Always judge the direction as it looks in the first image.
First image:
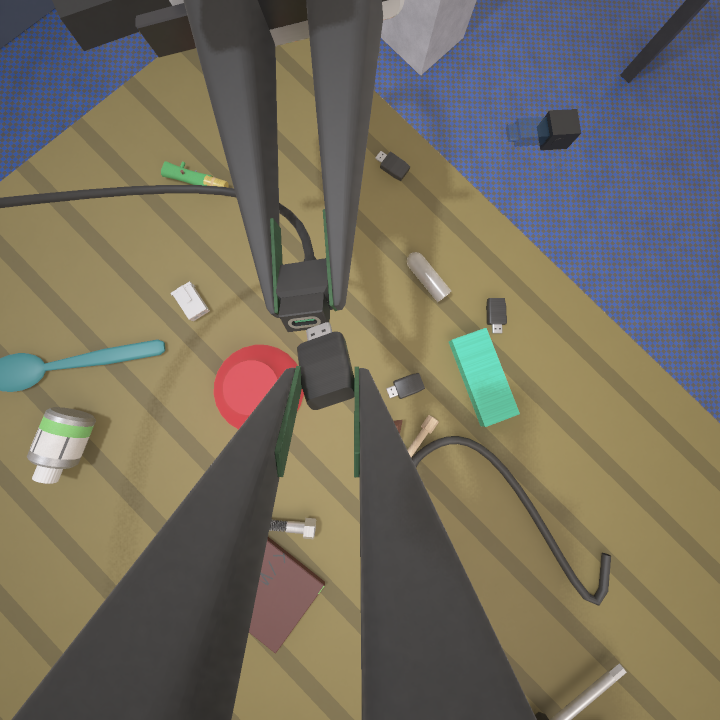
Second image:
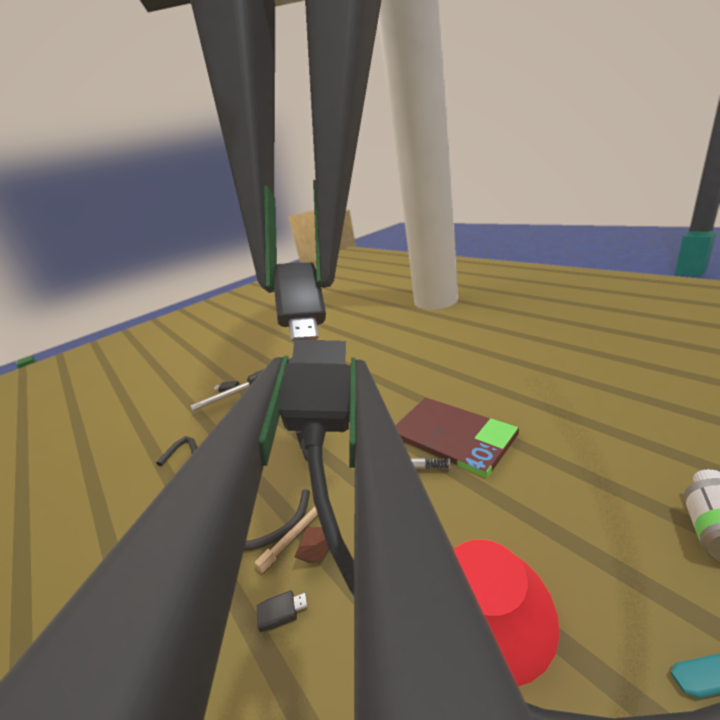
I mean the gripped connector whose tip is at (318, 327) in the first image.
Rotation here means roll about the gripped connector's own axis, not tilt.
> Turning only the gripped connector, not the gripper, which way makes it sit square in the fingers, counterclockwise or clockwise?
clockwise
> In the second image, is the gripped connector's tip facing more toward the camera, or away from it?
toward
